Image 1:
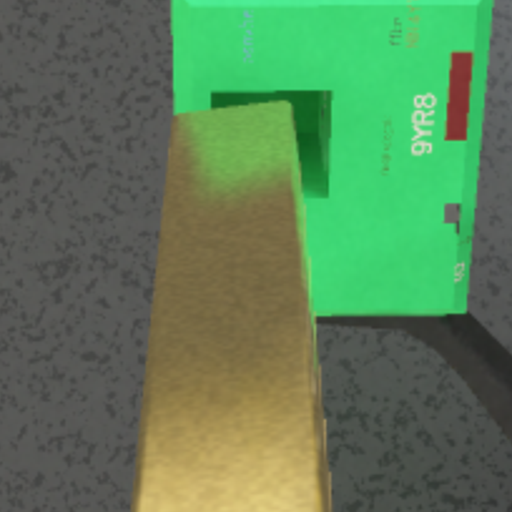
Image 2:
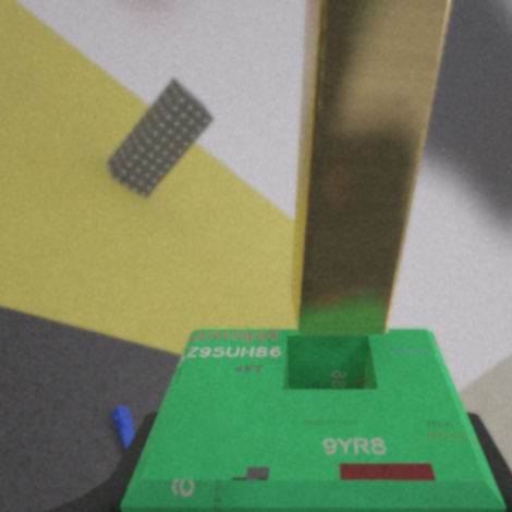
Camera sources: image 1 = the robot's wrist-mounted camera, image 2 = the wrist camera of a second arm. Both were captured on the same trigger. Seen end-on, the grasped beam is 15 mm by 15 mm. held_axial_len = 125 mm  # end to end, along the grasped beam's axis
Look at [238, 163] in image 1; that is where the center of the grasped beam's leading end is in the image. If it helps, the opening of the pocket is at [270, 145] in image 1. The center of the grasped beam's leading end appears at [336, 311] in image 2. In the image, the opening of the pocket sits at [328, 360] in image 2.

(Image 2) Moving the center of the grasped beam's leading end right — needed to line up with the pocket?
no
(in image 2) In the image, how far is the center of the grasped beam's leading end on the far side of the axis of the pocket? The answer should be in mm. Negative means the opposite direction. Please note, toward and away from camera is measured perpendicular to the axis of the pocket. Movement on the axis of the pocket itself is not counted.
4.4
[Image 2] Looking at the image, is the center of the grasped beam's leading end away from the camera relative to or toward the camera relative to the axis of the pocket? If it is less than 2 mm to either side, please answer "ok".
away
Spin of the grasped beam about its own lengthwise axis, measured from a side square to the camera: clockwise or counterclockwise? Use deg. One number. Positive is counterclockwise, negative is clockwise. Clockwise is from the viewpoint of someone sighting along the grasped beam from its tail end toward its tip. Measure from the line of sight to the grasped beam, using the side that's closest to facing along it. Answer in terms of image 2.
13.5
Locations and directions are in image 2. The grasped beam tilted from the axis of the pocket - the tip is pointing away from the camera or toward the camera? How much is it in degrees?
1.4° toward
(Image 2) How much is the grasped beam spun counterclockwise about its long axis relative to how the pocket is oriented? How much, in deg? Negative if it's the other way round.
7.3
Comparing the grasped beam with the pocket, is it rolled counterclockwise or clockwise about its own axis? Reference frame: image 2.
counterclockwise
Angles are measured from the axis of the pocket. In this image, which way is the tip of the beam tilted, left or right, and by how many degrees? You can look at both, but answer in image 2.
Left, 4.1 degrees
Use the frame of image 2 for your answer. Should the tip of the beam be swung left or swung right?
It should be swung right.
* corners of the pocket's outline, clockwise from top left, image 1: [210, 91], [332, 90], [328, 198], [211, 199]
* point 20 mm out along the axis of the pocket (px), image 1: [277, 220]
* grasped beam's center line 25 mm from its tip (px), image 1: [238, 250]
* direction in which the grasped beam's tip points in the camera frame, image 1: [0.00, -0.44, 0.90]
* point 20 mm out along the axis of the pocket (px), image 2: [331, 255]
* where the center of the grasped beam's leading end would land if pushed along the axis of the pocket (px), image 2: [335, 346]
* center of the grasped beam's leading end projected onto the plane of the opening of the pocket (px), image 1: [237, 136]
